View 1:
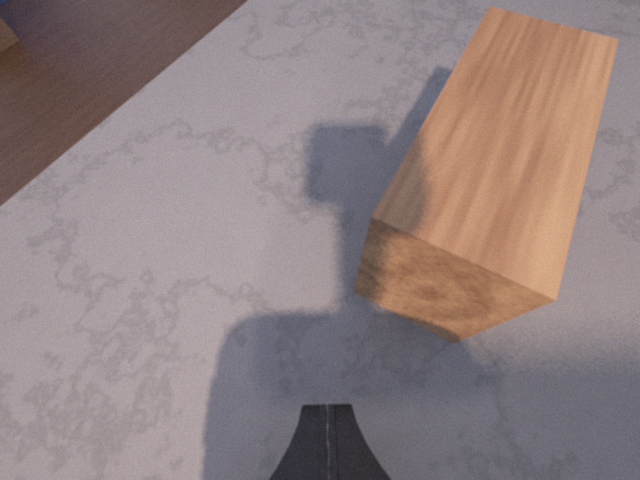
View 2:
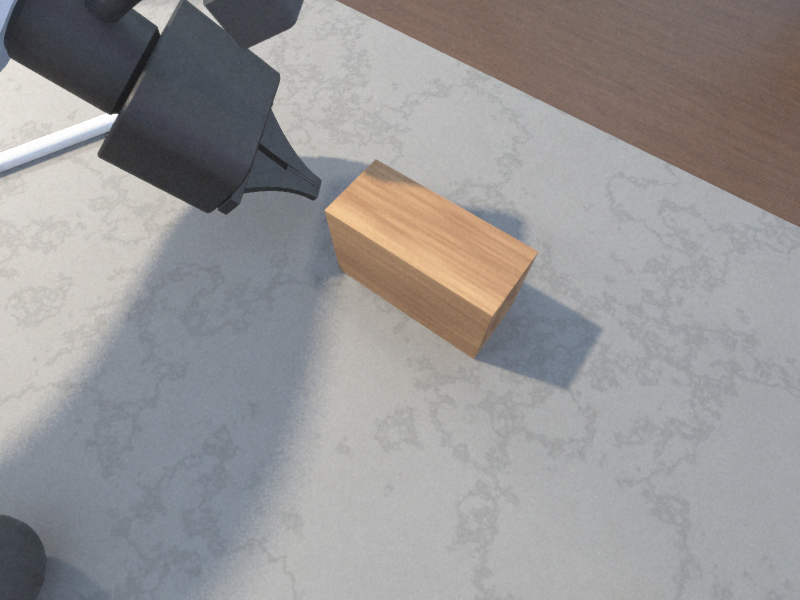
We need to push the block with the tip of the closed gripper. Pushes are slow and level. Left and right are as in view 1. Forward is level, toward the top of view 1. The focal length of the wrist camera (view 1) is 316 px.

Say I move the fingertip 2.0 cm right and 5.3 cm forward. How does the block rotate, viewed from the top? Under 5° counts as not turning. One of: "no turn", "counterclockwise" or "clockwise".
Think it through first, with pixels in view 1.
The push goes from [327, 408] to [376, 254].
In view 1, it goes mostly up.
The center of mass is at [470, 179]. Projected to the push's height, it's at [455, 202].
The push's line passes left of the center of mass.
Pushing up, left of the center of mass, turns it clockwise.
Answer: clockwise
